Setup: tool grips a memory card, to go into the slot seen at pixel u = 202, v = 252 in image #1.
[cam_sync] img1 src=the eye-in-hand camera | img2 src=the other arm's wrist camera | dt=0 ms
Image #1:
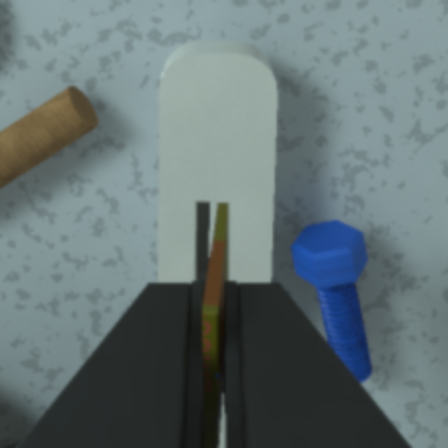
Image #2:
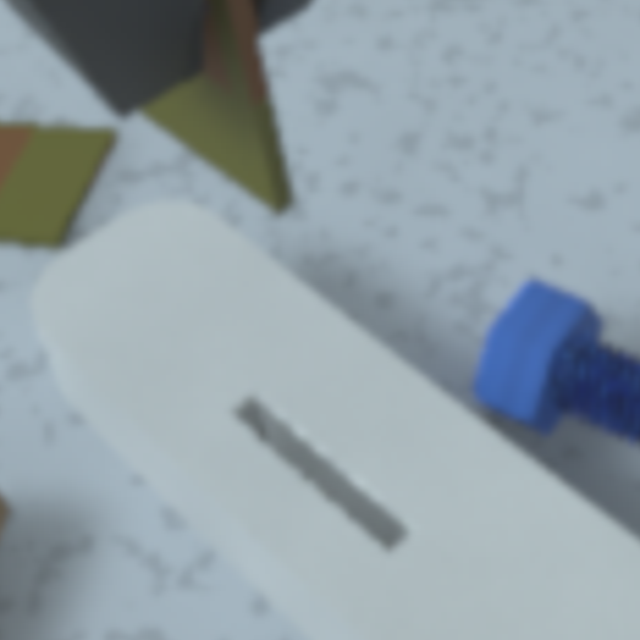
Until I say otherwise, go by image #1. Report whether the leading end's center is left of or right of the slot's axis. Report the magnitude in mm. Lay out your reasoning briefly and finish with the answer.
Leading end at (223, 263), slot at (202, 252)
Gap along the axis ≈ 31.6 mm
Pushed straight in, it lands at (221, 189)
Its miss has a component of 18.3 px right
Scale that way ≈ 4.3 px/mm
Offset = 18.3 / 4.3 = 4.3 mm
So: right, 4.3 mm
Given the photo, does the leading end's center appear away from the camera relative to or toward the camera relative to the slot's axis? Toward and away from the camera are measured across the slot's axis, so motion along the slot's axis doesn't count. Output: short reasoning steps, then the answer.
Image #1: leading end at (223, 263), slot at (202, 252)
Image #2: leading end at (207, 153), slot at (319, 469)
Let g be the gap along the axis, d the offset away from image #1's camera, and s the offset to the right in image #1
s ≈ 4.3 mm
In image #1 it looks 1.8 mm out along the axis: 0.5 g + 0.87 d - 0.02 s = 1.8
In image #2 it looks 31.2 mm out along the axis: 0.59 g - 0.68 d + 0.44 s = 31.2
Solving: g = 31.4 mm, d = -15.9 mm
So: toward
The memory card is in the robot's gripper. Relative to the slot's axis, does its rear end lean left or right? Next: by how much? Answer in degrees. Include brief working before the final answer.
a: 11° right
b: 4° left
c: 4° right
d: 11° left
Leading end at (223, 263)
30 mm back along its center line: (211, 382)
If it were straight, that would be at (226, 381)
The difference has a component of 15.2 px left
At about 7.25 px/mm, that's 15.2 / 7.25 = 2.1 mm
Its rear end leans asin(2.1 / 30) = 4° that way, so its leading end points right
So: b
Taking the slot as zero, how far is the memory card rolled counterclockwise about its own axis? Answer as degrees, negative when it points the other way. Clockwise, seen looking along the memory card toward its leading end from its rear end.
+1
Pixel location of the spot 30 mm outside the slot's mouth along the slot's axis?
(199, 335)
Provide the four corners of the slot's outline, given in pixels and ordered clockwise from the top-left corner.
(196, 202), (210, 202), (208, 301), (195, 301)
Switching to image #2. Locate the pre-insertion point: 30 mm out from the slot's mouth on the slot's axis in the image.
(281, 270)
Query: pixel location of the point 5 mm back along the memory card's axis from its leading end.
(196, 114)
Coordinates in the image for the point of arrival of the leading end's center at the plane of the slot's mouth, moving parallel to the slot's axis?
(253, 366)
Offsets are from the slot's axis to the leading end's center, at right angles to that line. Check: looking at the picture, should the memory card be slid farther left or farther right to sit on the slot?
Farther right
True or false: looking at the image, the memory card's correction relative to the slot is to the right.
True
